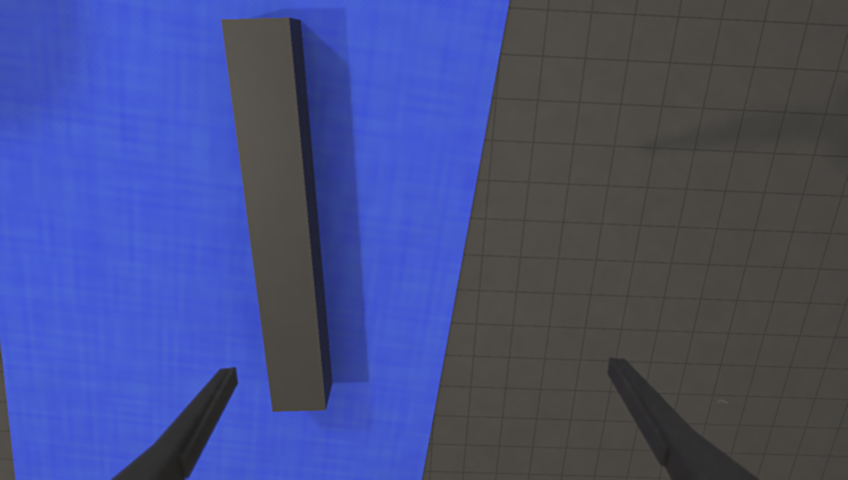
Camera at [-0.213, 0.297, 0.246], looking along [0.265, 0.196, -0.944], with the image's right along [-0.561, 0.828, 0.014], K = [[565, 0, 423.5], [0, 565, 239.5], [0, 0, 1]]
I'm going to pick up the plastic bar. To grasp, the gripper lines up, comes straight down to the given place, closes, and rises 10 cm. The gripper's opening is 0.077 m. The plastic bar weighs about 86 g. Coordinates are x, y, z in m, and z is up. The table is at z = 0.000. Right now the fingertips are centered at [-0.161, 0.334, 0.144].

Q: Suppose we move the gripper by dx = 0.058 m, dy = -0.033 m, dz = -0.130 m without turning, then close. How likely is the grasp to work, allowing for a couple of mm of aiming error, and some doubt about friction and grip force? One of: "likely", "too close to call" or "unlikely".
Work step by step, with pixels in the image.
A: Open fingertips: [195, 269] and [370, 265]
Their height above the table: 0.014 m
Way in: clear.
The fingers overlap it by 0.008 m from their tips.
Width at the pads: 0.024 m
Once gripped, the pads press on it head-on.
Weight: about 86 g
Center of mass: [285, 229], 0.016 m horizontally from the middle of where it's gripped
The pads can hold that.
Answer: likely

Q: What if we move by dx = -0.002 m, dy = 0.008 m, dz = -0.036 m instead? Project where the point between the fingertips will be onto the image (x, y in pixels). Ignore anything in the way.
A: [451, 305]

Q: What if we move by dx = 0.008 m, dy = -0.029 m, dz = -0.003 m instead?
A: [287, 322]

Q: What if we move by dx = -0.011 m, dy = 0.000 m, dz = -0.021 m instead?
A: [448, 286]

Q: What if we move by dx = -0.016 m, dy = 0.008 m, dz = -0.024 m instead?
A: [486, 286]

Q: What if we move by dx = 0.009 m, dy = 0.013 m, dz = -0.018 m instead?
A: [447, 380]

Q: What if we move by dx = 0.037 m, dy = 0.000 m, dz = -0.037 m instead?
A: [349, 392]

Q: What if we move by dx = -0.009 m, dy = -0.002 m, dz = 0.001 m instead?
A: [439, 338]
